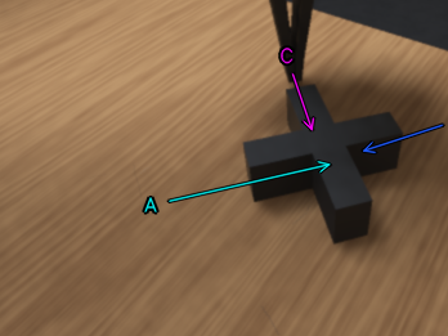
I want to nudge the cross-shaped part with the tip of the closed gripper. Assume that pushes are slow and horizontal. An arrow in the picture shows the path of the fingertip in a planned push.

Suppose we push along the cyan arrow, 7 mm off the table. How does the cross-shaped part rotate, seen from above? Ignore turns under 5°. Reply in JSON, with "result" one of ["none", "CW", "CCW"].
{"result": "none"}
